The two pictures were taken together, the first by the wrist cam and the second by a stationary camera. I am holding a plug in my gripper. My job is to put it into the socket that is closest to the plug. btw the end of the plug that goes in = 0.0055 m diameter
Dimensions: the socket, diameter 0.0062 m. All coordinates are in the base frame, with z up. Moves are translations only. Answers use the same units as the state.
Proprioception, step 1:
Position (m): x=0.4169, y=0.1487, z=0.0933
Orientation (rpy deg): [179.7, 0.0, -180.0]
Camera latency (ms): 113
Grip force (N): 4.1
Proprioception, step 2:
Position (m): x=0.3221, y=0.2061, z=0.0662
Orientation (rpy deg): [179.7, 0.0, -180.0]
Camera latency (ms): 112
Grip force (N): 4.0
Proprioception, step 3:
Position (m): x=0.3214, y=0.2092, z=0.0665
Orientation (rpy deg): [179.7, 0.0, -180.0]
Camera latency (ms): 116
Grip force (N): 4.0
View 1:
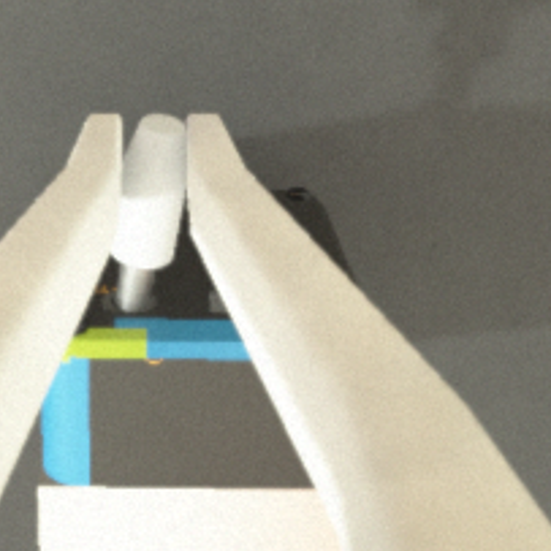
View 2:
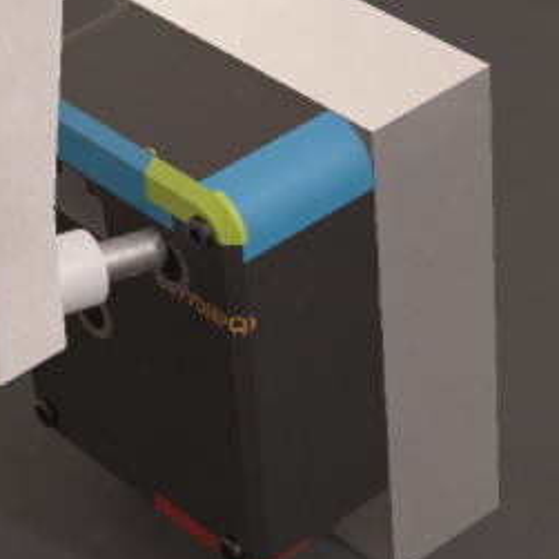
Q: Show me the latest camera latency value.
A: 116 ms
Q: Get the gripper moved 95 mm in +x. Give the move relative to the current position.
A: x=0.0950, y=0.0000, z=0.0000
